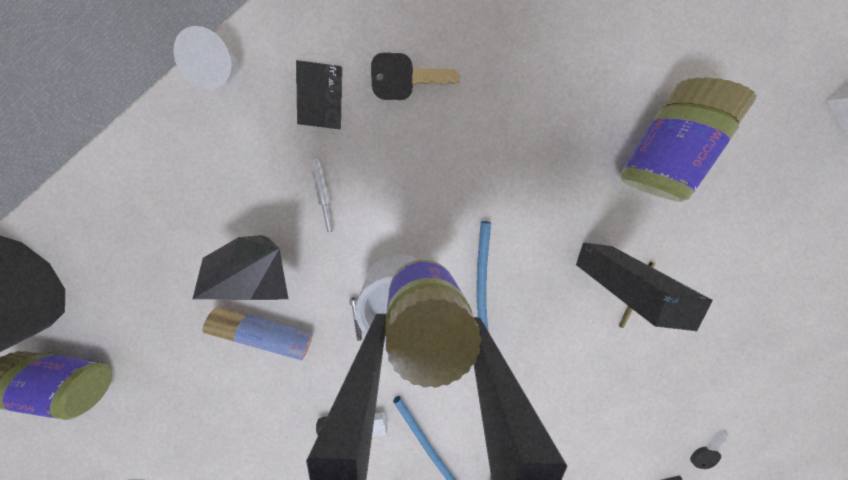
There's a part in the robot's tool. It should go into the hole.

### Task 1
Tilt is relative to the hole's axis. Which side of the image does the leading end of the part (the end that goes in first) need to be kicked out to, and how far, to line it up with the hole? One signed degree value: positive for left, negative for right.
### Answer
-3°
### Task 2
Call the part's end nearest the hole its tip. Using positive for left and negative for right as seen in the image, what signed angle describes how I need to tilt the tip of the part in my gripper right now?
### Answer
-3°
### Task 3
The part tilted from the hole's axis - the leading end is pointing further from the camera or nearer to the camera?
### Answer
further
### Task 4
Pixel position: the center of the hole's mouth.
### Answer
(396, 313)
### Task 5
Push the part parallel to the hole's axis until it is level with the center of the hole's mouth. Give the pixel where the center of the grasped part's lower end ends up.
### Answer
(422, 282)
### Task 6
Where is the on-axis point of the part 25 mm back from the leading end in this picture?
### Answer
(426, 310)
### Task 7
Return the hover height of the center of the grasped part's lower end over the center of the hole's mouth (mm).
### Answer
9
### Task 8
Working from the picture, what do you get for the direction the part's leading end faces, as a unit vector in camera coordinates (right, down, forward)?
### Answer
[-0.08, -0.16, 0.98]
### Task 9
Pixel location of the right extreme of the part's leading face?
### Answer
(451, 291)
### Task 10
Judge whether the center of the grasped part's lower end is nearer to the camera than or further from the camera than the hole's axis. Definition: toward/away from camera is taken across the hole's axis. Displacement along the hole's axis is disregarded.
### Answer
nearer
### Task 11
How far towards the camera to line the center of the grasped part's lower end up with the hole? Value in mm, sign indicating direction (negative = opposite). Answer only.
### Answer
-20
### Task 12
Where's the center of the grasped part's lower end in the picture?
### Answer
(422, 290)
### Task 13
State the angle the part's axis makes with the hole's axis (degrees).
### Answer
9
